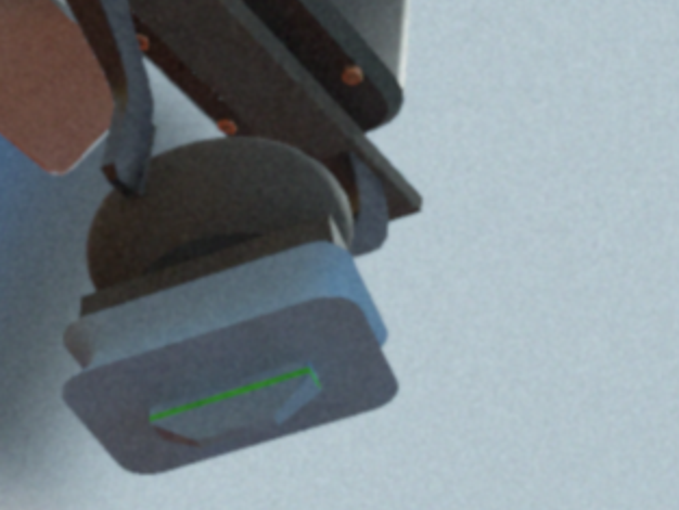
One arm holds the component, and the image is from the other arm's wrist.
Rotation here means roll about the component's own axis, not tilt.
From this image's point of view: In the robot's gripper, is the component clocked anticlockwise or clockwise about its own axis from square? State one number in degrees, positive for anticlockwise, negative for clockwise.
-15.1

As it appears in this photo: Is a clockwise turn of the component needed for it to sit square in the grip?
No

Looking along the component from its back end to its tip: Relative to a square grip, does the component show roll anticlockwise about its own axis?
Yes
